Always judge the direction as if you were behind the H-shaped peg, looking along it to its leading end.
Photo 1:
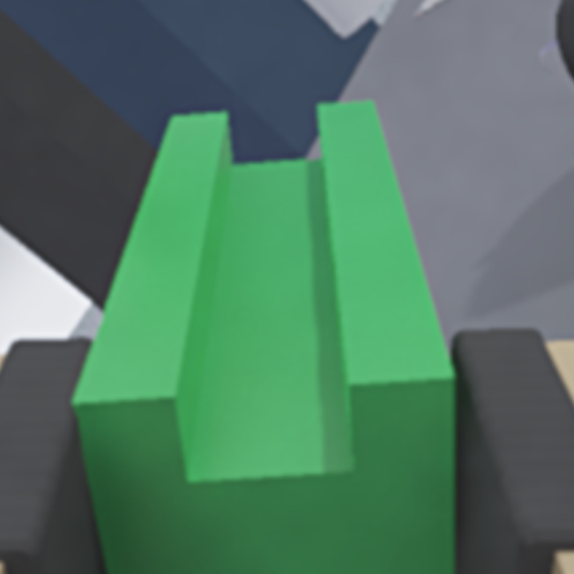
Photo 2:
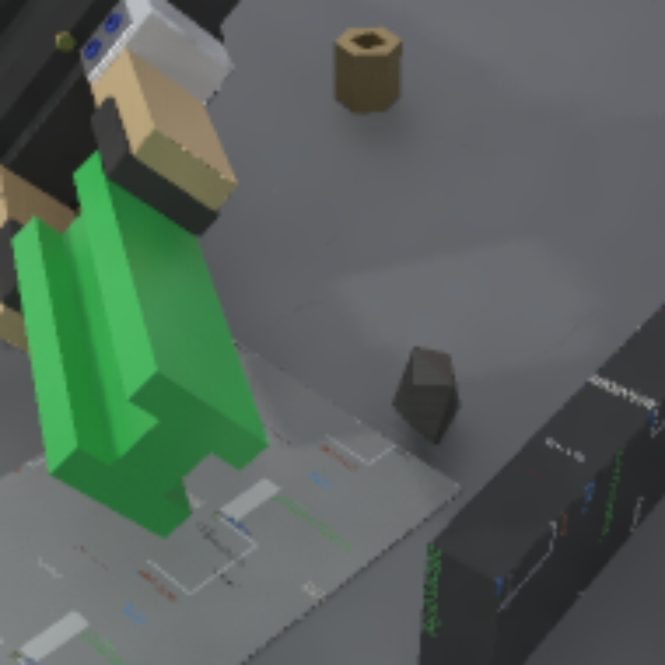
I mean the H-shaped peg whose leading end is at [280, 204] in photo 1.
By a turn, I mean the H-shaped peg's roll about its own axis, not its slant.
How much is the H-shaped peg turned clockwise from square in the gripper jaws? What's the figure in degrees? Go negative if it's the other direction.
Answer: -3.8
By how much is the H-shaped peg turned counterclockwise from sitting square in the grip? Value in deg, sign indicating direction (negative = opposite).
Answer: 3.8
